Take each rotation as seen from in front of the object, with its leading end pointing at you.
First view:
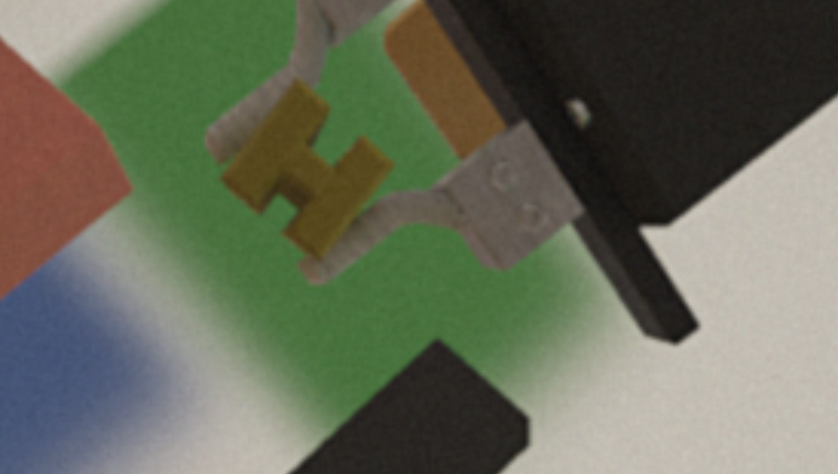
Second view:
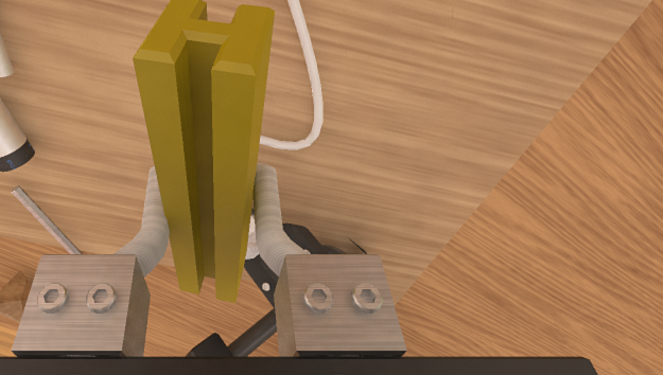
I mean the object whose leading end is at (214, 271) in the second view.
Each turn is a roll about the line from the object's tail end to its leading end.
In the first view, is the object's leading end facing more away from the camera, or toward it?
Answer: Toward
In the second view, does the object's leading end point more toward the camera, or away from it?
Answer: Away
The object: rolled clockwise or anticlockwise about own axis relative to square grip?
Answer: Anticlockwise
